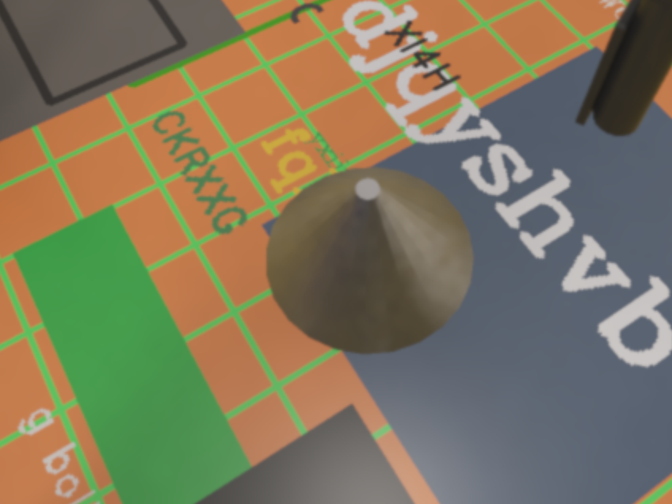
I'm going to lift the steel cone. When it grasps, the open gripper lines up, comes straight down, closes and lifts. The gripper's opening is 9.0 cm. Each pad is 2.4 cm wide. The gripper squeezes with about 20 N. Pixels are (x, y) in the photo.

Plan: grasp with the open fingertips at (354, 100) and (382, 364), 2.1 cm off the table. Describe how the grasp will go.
It slips out of the fingers as they lift.
